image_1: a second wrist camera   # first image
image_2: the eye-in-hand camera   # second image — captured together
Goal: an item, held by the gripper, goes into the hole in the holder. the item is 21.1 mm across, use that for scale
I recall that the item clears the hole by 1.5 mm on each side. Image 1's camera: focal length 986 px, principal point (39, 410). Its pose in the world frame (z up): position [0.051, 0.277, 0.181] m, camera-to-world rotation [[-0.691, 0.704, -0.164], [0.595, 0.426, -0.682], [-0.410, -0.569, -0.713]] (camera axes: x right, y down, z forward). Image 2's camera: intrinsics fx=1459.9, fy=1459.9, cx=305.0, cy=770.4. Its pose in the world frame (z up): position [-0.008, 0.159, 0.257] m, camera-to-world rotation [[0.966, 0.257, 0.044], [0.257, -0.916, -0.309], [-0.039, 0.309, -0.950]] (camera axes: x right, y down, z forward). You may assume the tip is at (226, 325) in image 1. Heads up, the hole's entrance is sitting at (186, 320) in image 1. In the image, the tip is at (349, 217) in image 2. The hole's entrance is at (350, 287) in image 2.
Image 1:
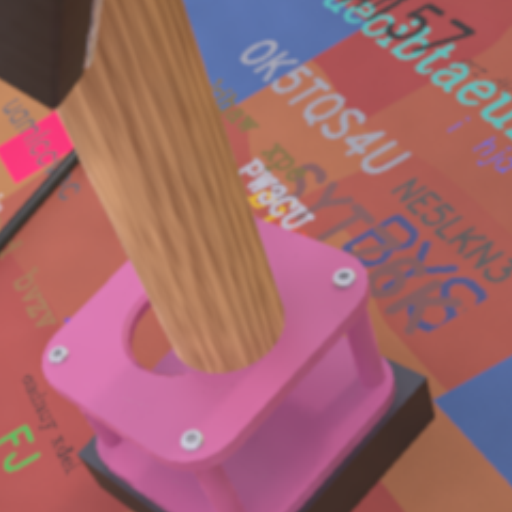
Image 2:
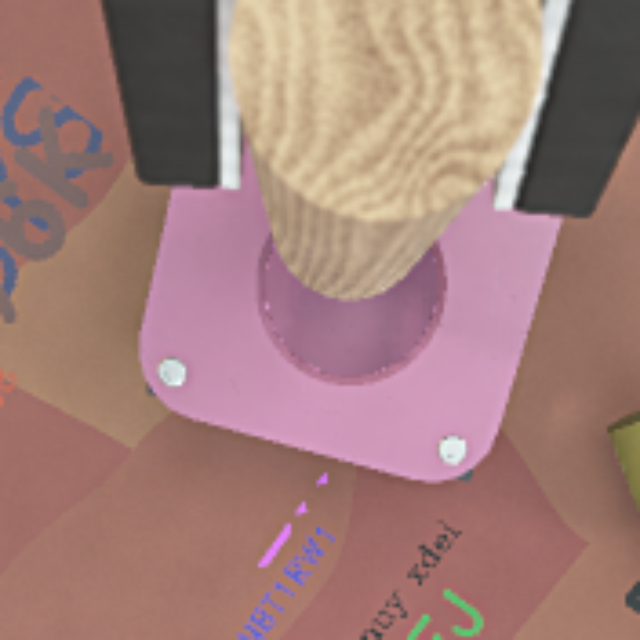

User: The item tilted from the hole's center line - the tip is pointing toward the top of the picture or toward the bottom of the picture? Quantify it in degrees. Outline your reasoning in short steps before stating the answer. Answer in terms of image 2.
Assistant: Tip at (349, 217)
50 mm back along its center line: (361, 163)
If it were straight, that would be at (344, 192)
The difference has a component of 28.5 px toward the top of the picture
At about 10.63 px/mm, that's 28.5 / 10.63 = 2.7 mm
Its back end leans asin(2.7 / 50) = 3° that way, so its tip points toward the bottom of the picture
Answer: down, 3°
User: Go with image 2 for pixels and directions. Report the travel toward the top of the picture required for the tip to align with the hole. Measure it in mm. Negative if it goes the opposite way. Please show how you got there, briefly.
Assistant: Tip at (349, 217), hole at (350, 287)
Gap along the axis ≈ 0.8 mm
Pushed straight in, it lands at (349, 217)
Its miss has a component of 69.5 px toward the top of the picture
Scale that way ≈ 7.83 px/mm
Offset = 69.5 / 7.83 = 8.9 mm
Answer: -8.9
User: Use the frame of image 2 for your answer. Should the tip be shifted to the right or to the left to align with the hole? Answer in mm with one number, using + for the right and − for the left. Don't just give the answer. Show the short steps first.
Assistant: Tip at (349, 217), hole at (350, 287)
Gap along the axis ≈ 0.8 mm
Pushed straight in, it lands at (349, 217)
Its miss has a component of 1.5 px to the left
Scale that way ≈ 7.38 px/mm
Offset = 1.5 / 7.38 = 0.2 mm
Answer: 0.2
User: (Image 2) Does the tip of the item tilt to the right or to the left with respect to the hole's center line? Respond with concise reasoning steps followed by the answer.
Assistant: Tip at (349, 217)
50 mm back along its center line: (361, 163)
If it were straight, that would be at (344, 192)
The difference has a component of 16.9 px to the right
At about 9.88 px/mm, that's 16.9 / 9.88 = 1.7 mm
Its back end leans asin(1.7 / 50) = 2° that way, so its tip points to the left
Answer: left
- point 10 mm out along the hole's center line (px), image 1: (169, 285)
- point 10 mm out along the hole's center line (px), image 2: (350, 286)
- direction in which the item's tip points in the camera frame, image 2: [0.01, -0.26, 0.97]
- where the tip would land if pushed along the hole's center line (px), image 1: (228, 328)
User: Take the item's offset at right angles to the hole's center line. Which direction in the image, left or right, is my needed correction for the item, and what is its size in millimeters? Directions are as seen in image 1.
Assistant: Left, 6.3 mm
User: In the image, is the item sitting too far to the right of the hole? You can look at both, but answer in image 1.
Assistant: Yes
